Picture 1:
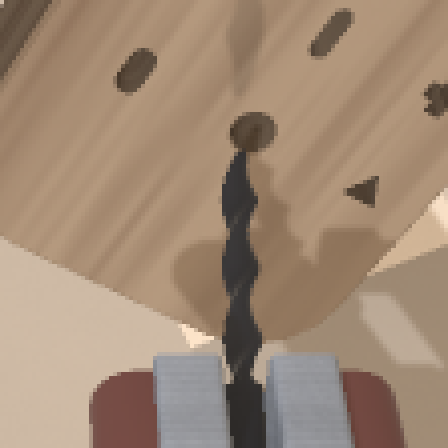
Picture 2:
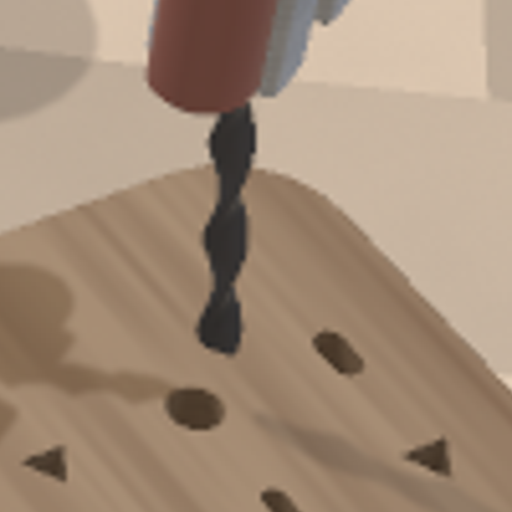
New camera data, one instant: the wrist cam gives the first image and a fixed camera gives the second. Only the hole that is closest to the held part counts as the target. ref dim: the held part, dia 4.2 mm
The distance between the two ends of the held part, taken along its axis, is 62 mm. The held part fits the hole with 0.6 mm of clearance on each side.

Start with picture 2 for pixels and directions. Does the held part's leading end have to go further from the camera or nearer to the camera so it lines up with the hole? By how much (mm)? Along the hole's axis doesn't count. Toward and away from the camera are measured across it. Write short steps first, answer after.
Picture 2: leading end at (217, 345), hole at (196, 407)
Picture 1: leading end at (238, 163), hole at (253, 133)
Let g be the gap along the axis, d the offset away from picture 2's camera, and s the offset to the right in picture 2
s ≈ 0.5 mm
In picture 2 it looks 6.1 mm out along the axis: 0.7 g + 0.71 d = 6.1
In picture 1 it looks -2.2 mm across the axis (right is positive): -1.0 d - 0.04 s = -2.2
Solving: g = 6.5 mm, d = 2.2 mm
So: Nearer, 2.2 mm
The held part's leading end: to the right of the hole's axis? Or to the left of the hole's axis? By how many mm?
Right, 0.5 mm
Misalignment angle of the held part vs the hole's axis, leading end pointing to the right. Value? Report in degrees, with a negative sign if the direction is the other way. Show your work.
Leading end at (217, 345)
20 mm back along its center line: (229, 170)
If it were straight, that would be at (256, 189)
The difference has a component of 30.6 px to the left
At about 11.39 px/mm, that's 30.6 / 11.39 = 2.7 mm
Its back end leans asin(2.7 / 20) = 8° that way, so its leading end points to the right
So: 8
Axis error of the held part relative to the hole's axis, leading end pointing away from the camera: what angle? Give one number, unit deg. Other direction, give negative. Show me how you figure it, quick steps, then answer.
Leading end at (217, 345)
20 mm back along its center line: (229, 170)
If it were straight, that would be at (256, 189)
The difference has a component of 14.7 px further from the camera
At about 7.57 px/mm, that's 14.7 / 7.57 = 1.9 mm
Its back end leans asin(1.9 / 20) = 5° that way, so its leading end points nearer to the camera
So: -5
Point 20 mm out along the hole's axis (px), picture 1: (270, 231)
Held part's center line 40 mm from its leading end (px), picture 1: (245, 432)
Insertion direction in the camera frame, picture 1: [0.00, -0.68, 0.73]
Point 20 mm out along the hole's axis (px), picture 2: (233, 255)
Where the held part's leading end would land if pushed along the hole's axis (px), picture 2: (205, 392)
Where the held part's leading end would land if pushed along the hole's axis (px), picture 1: (234, 133)
